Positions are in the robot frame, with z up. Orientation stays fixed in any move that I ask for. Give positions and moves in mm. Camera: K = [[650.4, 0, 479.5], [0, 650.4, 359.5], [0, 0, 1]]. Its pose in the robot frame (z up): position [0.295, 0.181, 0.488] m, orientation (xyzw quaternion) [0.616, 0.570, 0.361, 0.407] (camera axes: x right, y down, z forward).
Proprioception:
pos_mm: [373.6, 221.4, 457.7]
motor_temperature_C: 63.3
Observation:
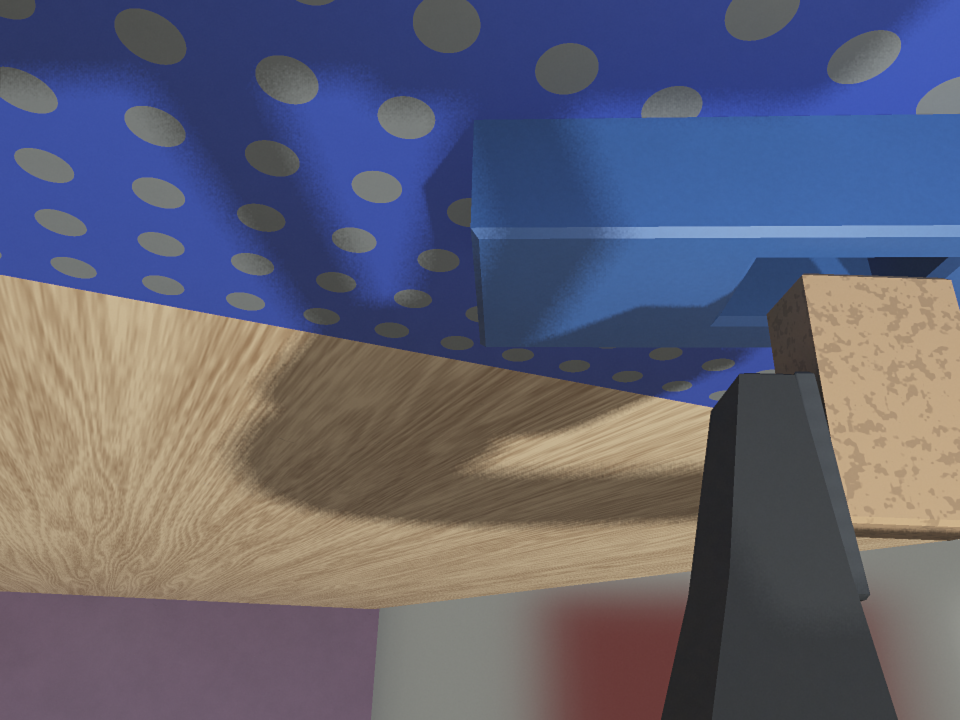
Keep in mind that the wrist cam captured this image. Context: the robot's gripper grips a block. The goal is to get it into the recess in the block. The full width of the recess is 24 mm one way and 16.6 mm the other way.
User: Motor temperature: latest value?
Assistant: 63.3 C
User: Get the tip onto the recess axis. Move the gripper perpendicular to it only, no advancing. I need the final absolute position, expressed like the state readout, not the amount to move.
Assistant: [377.6, 220.1, 457.7]
